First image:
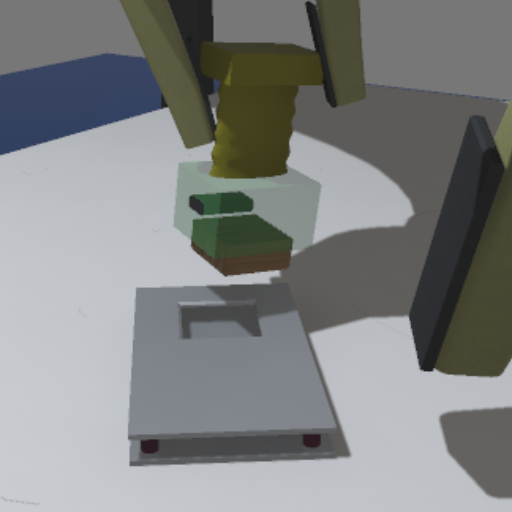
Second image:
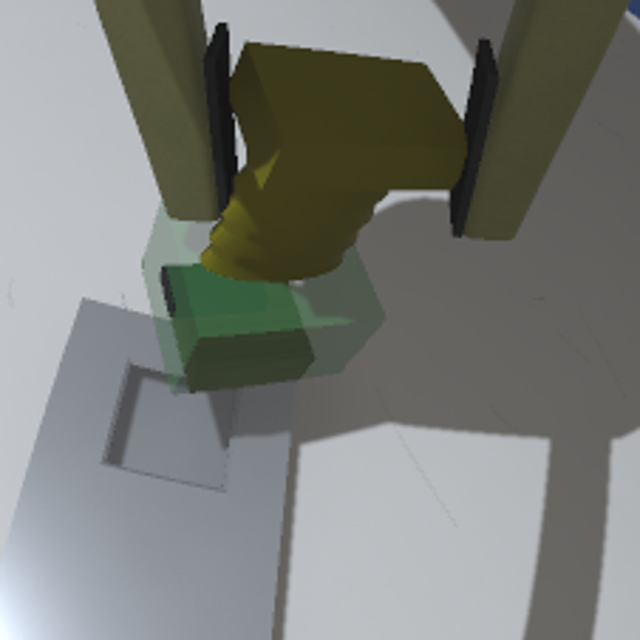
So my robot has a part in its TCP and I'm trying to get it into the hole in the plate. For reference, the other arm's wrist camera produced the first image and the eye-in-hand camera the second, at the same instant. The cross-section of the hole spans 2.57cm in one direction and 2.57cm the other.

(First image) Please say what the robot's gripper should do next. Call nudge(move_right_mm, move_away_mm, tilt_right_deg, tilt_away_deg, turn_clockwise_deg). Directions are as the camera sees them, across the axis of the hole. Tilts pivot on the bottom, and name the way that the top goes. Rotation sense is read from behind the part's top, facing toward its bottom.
nudge(-6.5, -17.2, -6, -1, 24)
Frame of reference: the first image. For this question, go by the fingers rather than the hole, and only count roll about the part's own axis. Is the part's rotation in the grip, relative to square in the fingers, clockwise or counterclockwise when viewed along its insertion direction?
Counterclockwise
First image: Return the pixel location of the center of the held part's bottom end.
[238, 259]
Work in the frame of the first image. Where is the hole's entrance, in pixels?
[220, 318]
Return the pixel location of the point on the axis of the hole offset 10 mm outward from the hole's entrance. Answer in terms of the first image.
[219, 291]
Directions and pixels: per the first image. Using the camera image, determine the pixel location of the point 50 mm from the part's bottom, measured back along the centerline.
[255, 116]
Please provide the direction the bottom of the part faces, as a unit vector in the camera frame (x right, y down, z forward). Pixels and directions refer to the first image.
[-0.08, 0.92, 0.38]
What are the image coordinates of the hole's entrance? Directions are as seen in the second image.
[174, 423]
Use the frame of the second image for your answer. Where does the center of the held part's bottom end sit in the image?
[229, 338]
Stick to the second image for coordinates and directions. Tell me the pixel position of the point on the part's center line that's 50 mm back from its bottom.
[311, 192]
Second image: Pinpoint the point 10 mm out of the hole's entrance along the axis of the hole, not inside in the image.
[179, 404]
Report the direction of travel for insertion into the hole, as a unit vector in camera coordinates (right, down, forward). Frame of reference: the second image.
[-0.29, 0.71, 0.64]
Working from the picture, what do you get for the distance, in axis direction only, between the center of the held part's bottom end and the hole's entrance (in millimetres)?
14.2 mm
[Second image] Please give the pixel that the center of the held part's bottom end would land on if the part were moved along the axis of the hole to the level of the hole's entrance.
[219, 368]
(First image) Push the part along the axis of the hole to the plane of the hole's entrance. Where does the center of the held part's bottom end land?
[238, 296]
